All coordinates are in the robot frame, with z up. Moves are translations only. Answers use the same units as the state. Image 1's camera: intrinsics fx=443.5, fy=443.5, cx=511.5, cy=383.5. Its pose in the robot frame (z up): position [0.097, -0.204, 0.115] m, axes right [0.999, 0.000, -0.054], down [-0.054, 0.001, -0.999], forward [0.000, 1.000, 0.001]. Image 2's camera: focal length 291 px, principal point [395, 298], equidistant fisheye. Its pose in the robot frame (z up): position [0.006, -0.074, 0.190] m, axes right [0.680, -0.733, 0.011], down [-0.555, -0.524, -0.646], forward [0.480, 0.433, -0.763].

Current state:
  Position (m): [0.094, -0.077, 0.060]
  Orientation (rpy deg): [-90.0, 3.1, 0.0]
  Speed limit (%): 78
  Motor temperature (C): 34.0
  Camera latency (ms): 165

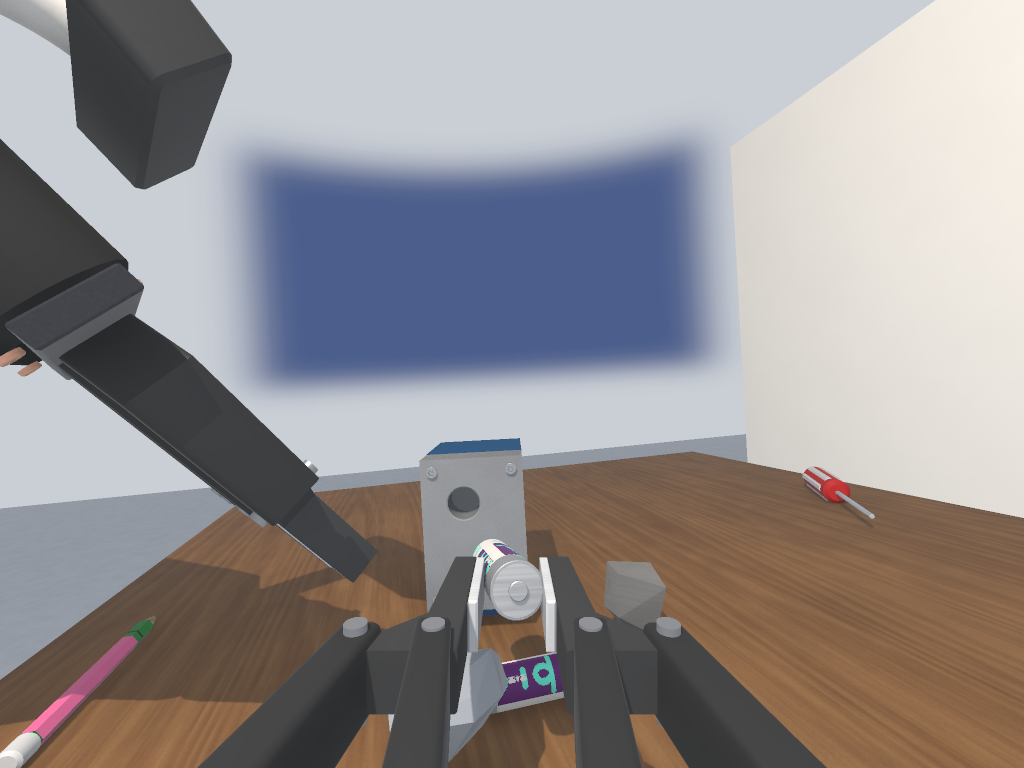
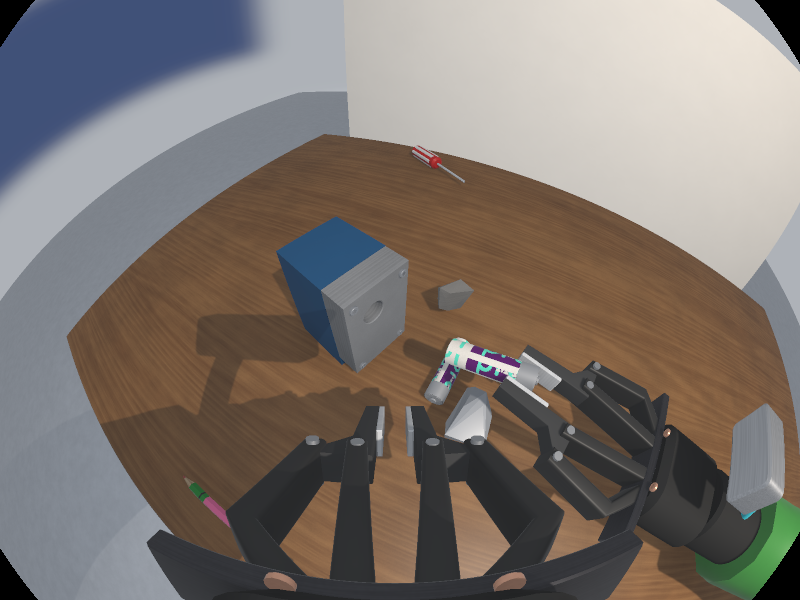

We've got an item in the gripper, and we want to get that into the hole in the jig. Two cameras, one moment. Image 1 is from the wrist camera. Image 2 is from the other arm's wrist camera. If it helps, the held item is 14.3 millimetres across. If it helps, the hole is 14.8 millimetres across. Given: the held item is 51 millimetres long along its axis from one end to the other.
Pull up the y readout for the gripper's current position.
-0.077
